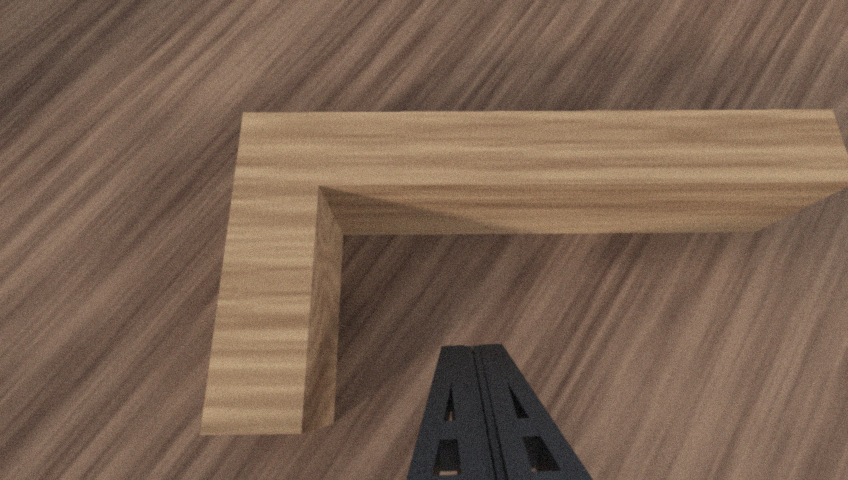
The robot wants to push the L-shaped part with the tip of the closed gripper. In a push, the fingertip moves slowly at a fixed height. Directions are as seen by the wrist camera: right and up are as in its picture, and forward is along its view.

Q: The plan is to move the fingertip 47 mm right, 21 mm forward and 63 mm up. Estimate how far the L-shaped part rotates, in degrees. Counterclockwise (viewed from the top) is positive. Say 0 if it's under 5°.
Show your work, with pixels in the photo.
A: The push goes from (471, 355) to (652, 75).
In the photo, it goes mostly up.
The center of mass is at (466, 212). Projected to the push's height, it's at (470, 199).
The push's line passes right of the center of mass.
Pushing up, right of the center of mass, turns it counterclockwise.
Answer: 22

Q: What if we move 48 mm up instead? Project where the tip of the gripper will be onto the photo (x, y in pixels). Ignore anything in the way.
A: (471, 115)
